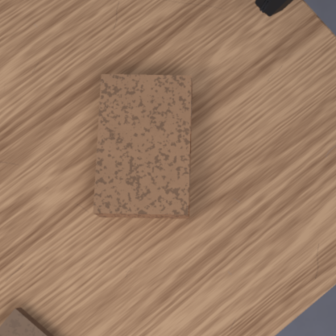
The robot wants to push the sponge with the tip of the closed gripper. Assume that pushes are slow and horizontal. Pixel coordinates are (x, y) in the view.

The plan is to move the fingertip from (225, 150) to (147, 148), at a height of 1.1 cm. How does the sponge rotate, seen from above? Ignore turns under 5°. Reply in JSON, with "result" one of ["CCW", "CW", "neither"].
{"result": "neither"}
